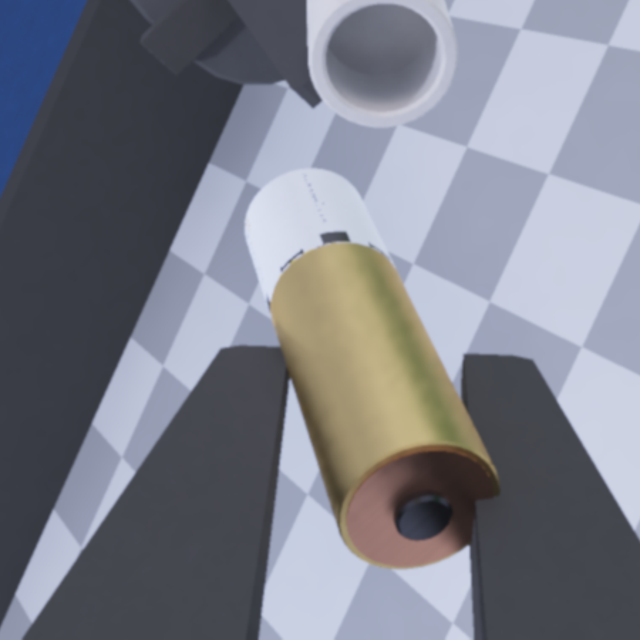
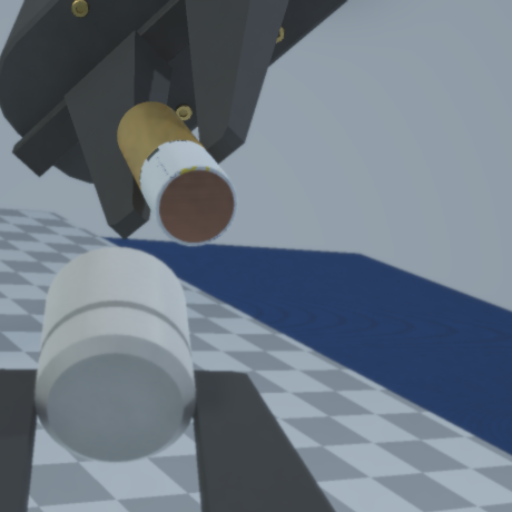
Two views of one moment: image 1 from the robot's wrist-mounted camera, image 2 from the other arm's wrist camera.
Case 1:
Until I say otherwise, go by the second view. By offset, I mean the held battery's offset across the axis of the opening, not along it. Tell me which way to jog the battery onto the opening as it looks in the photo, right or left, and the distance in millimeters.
Left, 13.7 millimeters
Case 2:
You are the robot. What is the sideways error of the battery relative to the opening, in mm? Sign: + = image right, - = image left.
+13.7 mm
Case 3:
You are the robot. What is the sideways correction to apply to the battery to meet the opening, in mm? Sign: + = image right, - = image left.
-13.7 mm
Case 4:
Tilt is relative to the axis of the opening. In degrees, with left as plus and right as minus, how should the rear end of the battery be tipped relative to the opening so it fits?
-8°
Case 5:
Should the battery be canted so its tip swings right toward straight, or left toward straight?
Left
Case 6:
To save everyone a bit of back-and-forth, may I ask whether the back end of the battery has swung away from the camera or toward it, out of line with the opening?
Away
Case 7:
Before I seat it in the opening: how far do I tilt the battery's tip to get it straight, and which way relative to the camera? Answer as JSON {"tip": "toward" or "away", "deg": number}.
{"tip": "away", "deg": 7}
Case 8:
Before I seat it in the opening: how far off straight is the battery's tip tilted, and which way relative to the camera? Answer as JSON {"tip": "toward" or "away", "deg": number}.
{"tip": "toward", "deg": 7}
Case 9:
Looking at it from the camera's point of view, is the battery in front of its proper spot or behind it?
front
